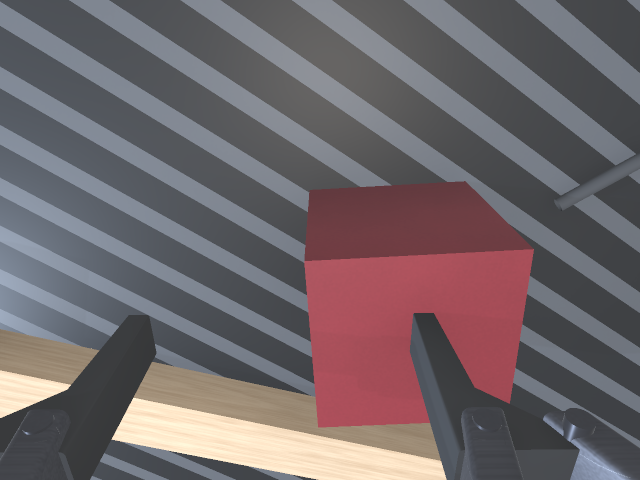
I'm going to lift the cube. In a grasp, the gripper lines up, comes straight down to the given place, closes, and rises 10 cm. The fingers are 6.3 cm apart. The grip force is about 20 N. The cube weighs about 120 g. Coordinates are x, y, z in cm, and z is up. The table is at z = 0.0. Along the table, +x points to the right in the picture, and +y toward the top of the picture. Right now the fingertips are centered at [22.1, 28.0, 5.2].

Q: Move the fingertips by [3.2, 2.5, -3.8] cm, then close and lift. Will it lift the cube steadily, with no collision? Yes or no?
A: Yes

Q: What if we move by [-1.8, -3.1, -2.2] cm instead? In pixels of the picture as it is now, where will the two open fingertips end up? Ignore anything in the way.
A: [135, 371] and [333, 370]

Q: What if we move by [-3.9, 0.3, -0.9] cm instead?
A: [12, 304] and [254, 302]

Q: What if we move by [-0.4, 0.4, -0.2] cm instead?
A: [138, 317] and [395, 315]

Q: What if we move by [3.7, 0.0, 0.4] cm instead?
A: [302, 345] and [570, 344]

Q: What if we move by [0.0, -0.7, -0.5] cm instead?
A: [163, 345] and [405, 343]

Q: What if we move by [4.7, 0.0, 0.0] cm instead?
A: [347, 335] and [606, 333]

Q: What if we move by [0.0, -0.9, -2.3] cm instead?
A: [184, 313] and [394, 311]

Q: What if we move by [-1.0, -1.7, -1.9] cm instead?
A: [152, 341] and [362, 340]
